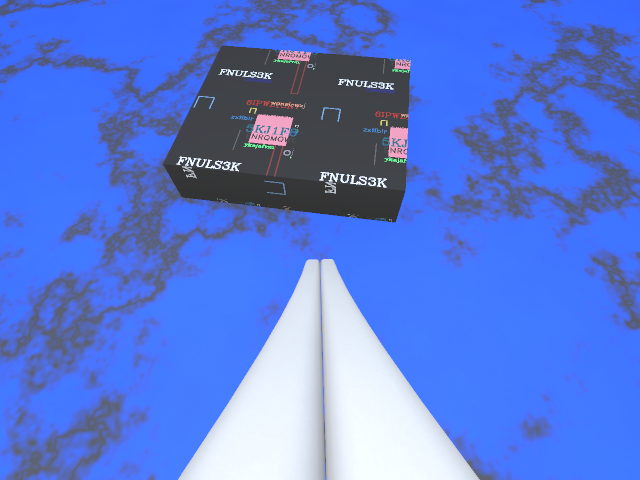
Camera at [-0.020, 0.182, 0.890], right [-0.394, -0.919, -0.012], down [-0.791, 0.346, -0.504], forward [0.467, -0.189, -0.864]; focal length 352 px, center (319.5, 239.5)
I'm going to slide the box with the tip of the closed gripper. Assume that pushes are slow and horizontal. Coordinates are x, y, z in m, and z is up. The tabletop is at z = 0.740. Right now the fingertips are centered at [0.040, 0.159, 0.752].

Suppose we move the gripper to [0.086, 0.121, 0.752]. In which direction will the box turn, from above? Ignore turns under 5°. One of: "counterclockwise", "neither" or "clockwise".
counterclockwise
